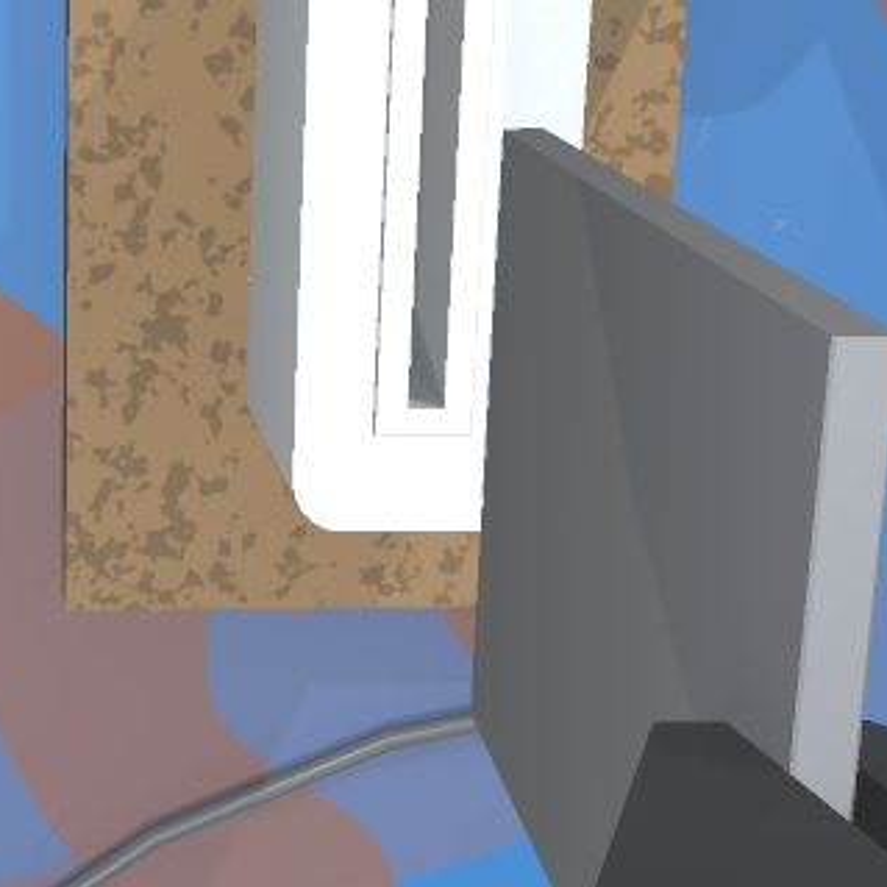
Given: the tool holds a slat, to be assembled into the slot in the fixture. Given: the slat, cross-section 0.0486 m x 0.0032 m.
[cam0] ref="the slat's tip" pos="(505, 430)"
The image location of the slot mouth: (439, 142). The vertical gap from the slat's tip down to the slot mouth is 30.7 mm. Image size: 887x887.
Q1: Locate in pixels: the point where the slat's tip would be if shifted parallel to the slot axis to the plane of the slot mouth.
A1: (440, 360)
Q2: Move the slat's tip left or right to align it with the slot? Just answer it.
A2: Left
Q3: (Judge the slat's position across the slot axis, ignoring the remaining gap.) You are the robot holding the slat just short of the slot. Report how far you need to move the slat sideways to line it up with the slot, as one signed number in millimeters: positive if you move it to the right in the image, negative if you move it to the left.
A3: -1.4 mm
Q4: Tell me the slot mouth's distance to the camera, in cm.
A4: 25.3 cm
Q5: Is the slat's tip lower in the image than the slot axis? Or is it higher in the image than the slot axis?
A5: Lower
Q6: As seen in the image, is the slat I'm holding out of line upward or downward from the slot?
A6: downward
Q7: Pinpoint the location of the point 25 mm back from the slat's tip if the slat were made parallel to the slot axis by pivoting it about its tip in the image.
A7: (571, 502)
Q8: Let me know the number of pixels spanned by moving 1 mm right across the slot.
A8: 11.1
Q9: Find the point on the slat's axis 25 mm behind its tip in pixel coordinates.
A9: (557, 499)
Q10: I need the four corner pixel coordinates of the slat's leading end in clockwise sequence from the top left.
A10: (502, 128), (542, 128), (507, 712), (469, 711)
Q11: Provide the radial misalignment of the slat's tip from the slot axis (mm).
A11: 20.0 mm
